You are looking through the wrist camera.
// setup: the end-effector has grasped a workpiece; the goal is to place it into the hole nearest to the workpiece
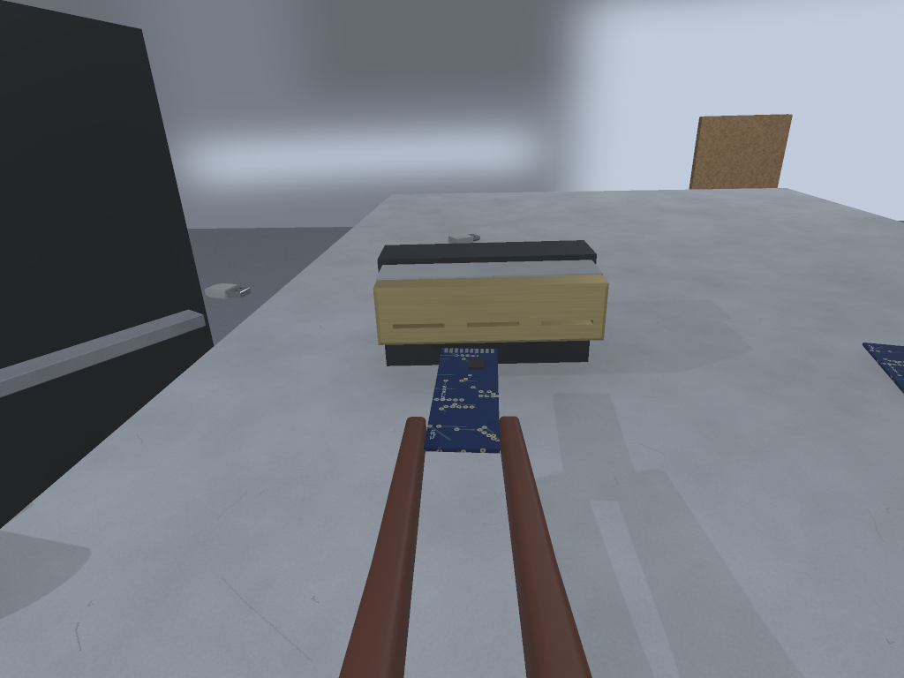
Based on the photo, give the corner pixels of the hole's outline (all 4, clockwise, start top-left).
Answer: (466, 322), (518, 321), (518, 326), (466, 327)

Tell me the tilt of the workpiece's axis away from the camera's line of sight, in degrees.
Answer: 27

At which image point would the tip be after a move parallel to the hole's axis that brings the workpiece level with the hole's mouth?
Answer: (468, 328)

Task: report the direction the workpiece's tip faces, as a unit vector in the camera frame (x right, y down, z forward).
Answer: [0.06, -0.42, 0.90]

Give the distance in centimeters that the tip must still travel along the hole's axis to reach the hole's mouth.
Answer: 2.16 cm

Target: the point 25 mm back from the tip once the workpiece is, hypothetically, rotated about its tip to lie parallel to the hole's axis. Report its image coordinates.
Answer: (470, 380)

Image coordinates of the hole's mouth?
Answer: (492, 324)

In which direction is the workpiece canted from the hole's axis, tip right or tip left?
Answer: right

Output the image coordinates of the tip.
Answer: (469, 350)

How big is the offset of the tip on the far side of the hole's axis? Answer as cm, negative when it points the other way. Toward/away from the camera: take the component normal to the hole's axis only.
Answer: 0.10

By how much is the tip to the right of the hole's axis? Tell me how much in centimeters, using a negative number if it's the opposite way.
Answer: -1.04

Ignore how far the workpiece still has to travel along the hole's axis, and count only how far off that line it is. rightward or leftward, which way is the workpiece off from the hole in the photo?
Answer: leftward

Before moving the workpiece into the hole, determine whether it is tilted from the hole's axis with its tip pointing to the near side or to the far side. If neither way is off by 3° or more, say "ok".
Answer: ok

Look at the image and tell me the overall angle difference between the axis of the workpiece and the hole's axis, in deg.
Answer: 3
